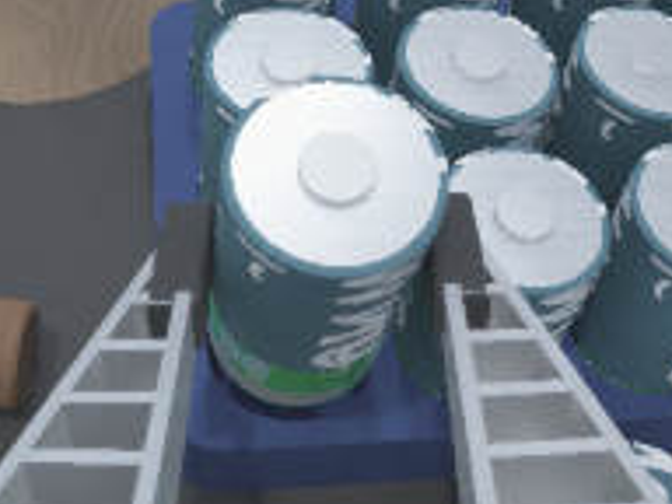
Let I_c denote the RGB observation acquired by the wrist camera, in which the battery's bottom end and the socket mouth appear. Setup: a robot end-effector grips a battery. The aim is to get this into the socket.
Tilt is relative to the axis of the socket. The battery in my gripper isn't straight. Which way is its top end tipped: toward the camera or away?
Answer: Toward the camera.
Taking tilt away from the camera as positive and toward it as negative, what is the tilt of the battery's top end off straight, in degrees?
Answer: -10°
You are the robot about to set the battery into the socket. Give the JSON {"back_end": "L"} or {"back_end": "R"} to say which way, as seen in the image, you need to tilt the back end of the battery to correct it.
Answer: {"back_end": "L"}
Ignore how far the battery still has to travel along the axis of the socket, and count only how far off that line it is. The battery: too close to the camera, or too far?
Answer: Too close
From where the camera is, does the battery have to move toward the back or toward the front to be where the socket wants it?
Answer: back
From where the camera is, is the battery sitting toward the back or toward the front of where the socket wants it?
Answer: front
